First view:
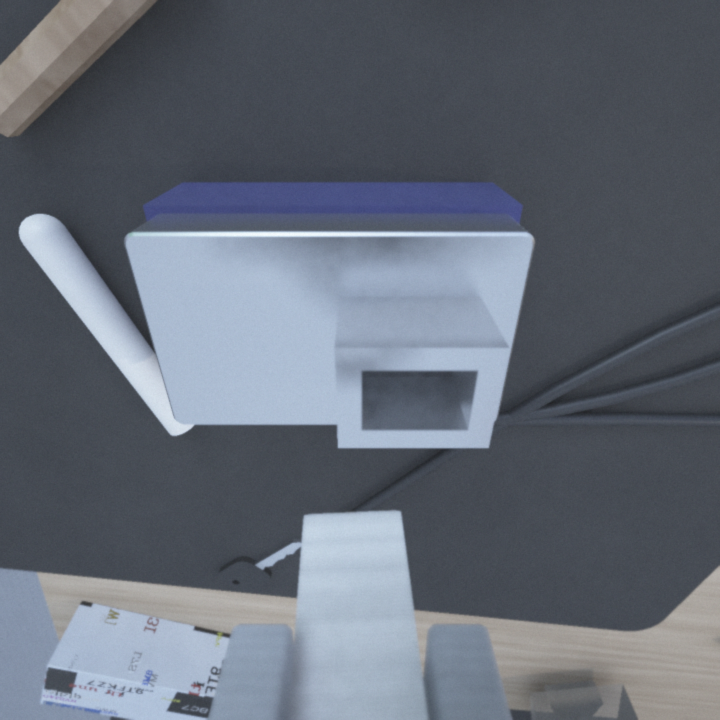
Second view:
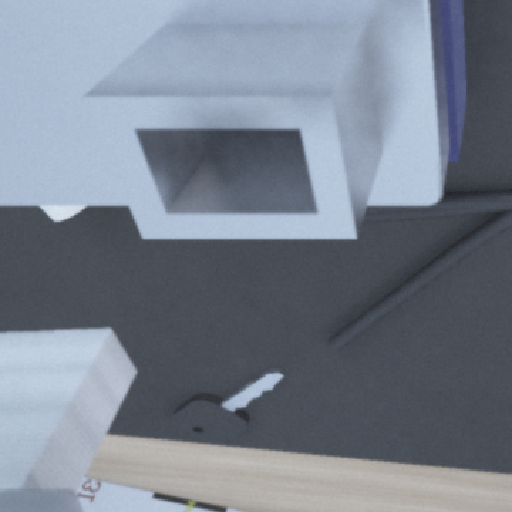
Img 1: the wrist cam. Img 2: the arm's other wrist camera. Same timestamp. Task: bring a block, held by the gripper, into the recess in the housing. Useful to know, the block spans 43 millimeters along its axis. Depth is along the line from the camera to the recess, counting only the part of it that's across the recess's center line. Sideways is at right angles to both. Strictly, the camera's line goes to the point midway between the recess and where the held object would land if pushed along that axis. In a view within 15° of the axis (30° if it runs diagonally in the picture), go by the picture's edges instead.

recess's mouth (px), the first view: (417, 401)
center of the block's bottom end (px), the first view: (353, 524)
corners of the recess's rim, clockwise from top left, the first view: (361, 370), (478, 370), (468, 430), (361, 430)
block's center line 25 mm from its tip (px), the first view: (358, 706)
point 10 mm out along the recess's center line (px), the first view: (423, 435)
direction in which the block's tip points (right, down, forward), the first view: [-0.04, -0.57, 0.82]
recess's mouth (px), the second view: (230, 173)
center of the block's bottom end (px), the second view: (61, 347)
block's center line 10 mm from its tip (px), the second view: (8, 431)
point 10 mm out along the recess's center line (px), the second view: (200, 220)
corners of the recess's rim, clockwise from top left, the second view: (133, 128), (300, 128), (318, 213), (166, 213)
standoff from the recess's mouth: 23.3 mm
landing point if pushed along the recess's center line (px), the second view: (156, 214)
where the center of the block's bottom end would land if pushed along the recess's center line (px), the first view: (354, 430)
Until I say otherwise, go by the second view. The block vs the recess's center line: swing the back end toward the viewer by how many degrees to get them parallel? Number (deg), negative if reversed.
1
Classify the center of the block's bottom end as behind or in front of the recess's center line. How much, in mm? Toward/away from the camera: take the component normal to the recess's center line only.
behind, 13.8 mm
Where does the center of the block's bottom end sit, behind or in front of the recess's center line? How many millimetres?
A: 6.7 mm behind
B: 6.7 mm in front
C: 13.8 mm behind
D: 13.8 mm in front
C
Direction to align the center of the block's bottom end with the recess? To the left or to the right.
right
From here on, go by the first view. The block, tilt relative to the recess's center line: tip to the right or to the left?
left
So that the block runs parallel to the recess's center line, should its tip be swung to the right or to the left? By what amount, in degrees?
right, 2°
